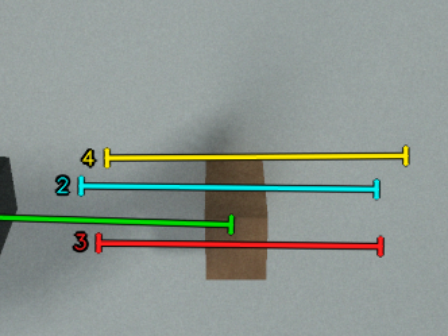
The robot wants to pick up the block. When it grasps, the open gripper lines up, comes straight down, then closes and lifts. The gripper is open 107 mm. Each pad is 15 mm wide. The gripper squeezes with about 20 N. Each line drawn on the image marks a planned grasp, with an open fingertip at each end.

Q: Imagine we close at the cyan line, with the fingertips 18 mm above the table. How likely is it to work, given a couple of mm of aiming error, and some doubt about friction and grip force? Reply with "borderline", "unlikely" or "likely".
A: likely
